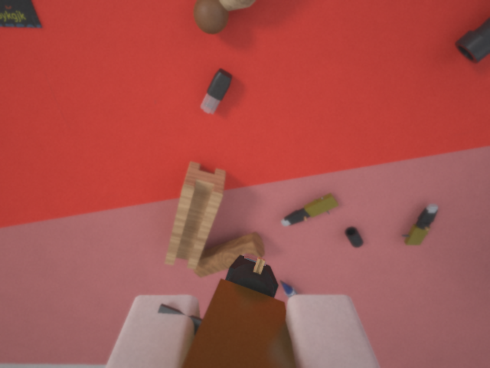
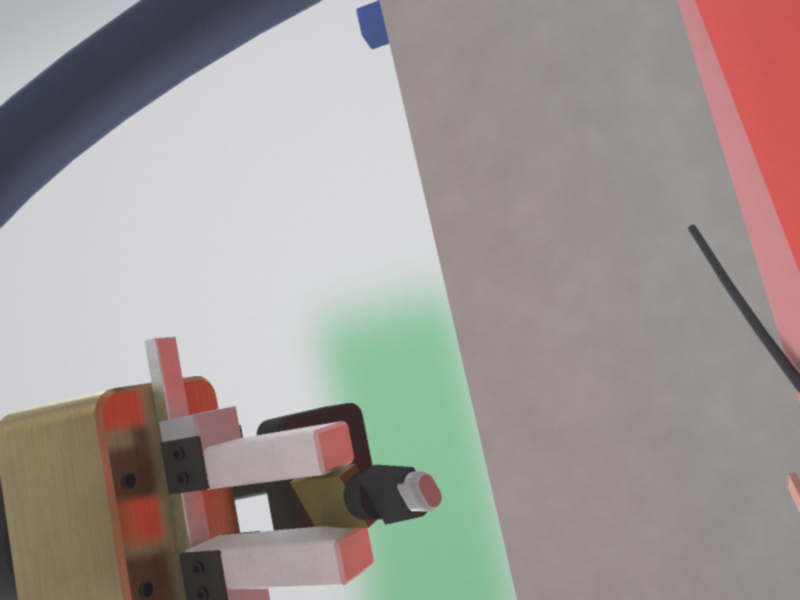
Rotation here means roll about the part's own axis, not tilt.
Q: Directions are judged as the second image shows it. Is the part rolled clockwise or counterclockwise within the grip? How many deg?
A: 19° counterclockwise
